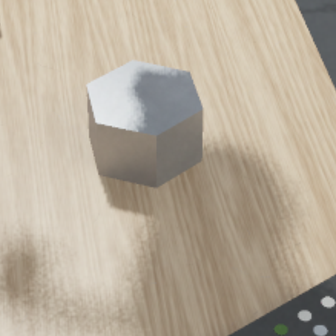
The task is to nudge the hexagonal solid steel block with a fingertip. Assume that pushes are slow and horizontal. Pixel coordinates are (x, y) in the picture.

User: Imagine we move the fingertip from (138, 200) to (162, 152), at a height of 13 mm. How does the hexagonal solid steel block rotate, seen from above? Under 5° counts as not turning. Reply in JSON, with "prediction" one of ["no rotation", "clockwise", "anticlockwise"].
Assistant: {"prediction": "anticlockwise"}
